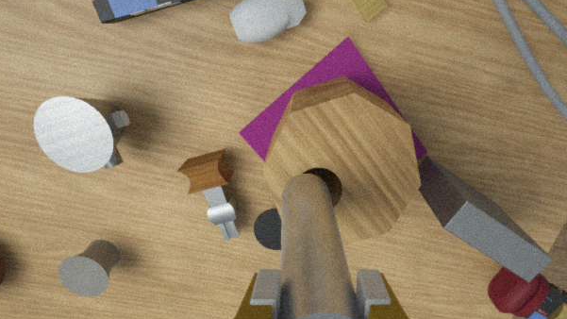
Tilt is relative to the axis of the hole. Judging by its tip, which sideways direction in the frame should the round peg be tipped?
Right
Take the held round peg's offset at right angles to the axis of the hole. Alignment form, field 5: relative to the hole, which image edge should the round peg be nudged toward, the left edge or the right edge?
Right edge
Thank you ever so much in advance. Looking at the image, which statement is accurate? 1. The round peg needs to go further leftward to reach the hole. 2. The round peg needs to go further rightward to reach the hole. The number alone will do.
2
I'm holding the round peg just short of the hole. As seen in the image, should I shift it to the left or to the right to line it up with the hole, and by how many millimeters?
To the right, 6.9 mm
